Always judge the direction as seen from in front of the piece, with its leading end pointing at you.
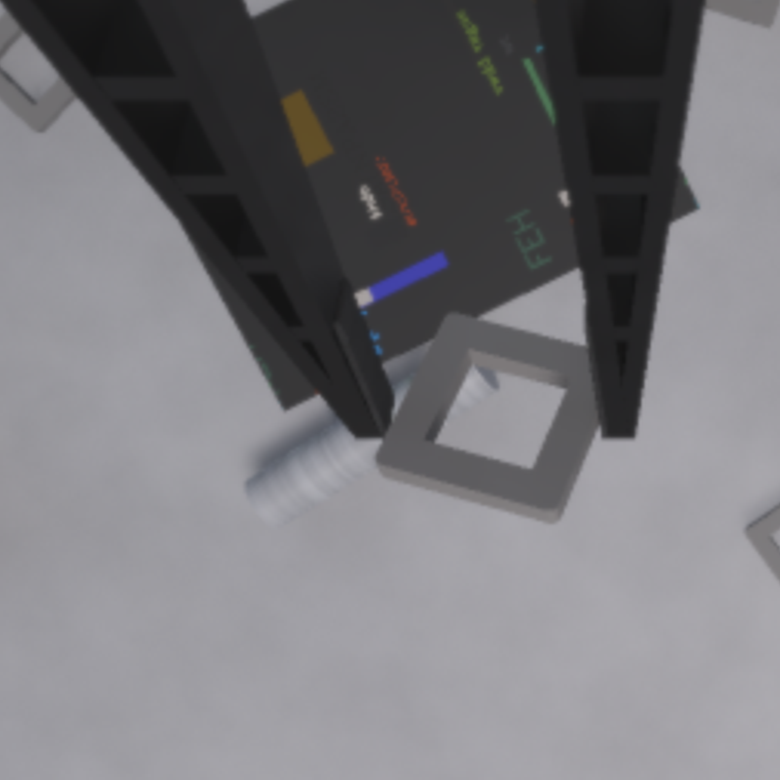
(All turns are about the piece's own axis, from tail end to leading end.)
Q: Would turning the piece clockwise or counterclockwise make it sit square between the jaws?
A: clockwise
